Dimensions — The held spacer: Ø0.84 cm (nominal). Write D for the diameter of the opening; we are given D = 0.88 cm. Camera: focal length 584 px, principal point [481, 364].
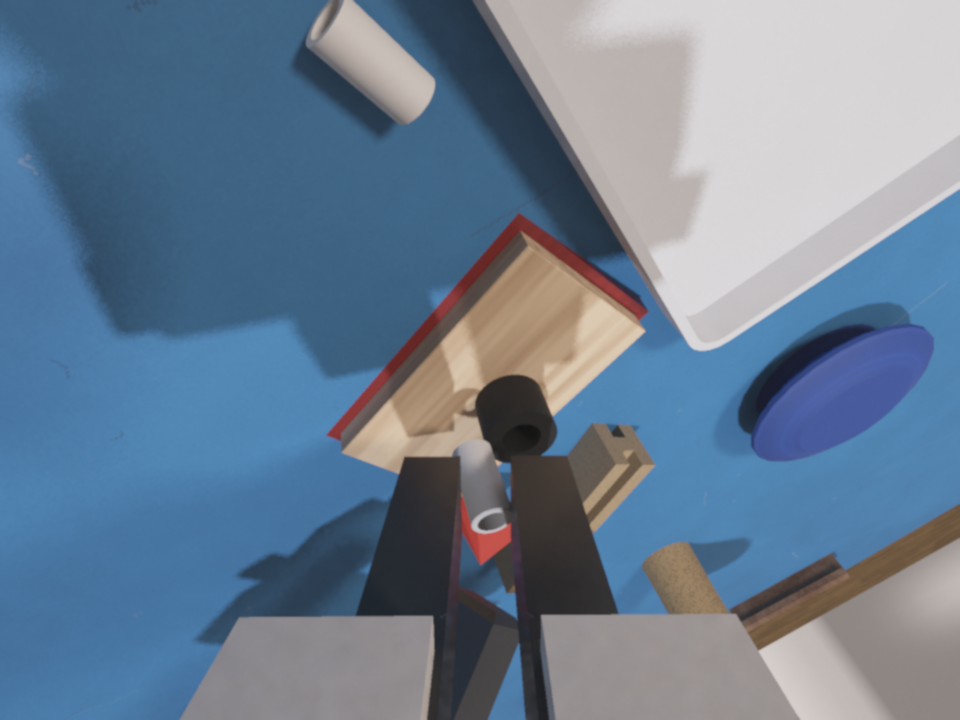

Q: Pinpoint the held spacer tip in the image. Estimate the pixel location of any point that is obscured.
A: [471, 452]

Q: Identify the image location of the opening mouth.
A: [521, 438]

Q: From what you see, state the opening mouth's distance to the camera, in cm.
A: 12.8 cm

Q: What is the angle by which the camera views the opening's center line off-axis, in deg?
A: 49 deg

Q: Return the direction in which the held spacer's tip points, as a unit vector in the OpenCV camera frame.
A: [-0.26, -0.68, 0.68]

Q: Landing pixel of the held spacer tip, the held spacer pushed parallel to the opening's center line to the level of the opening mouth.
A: [468, 441]

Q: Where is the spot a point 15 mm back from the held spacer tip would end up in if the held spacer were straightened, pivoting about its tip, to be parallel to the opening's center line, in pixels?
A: [486, 511]

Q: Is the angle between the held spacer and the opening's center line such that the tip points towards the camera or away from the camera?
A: Towards

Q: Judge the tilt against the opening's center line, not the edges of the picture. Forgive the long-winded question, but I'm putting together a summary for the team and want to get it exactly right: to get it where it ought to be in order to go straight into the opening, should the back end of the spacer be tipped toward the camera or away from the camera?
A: Toward

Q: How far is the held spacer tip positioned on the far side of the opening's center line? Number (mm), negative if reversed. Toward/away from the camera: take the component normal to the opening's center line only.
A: -4

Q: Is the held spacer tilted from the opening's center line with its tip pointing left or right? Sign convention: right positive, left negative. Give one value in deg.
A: -3

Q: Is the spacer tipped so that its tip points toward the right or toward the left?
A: Its tip points toward the left.

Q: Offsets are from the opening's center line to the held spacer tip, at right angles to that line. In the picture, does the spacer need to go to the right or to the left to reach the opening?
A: It needs to go to the right.
